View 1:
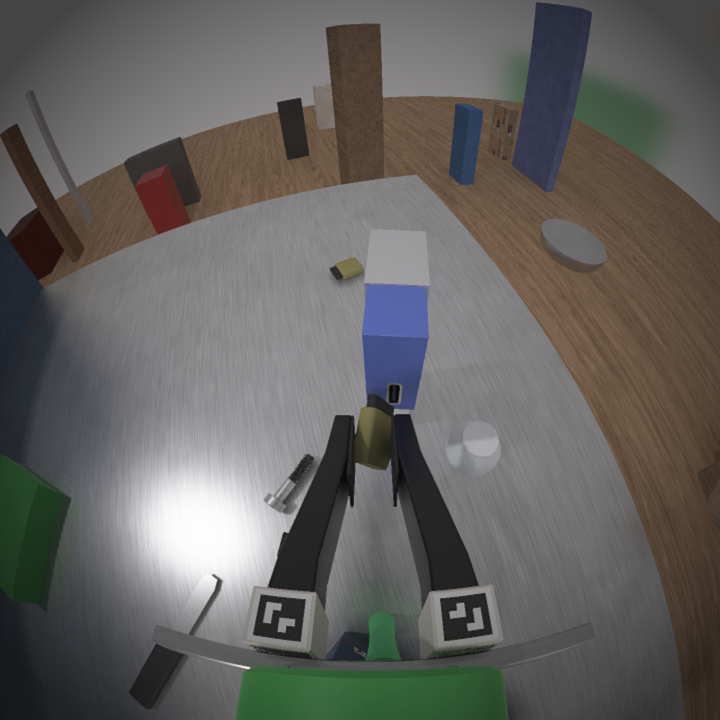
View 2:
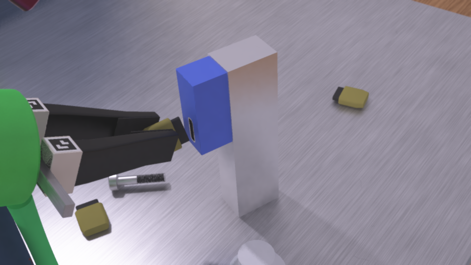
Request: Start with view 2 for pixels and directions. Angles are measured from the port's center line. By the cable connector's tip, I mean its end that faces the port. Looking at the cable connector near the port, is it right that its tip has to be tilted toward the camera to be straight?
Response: No
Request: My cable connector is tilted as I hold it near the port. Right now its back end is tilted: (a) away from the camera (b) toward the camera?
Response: a
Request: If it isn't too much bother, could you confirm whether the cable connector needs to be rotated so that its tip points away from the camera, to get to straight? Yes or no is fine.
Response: Yes
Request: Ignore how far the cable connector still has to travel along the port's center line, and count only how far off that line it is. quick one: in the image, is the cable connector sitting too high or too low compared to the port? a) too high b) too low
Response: a
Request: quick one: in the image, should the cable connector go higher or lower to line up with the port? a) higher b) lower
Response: b
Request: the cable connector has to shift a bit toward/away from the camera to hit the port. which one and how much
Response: toward, 5 mm
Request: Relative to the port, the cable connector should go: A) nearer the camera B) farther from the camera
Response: A
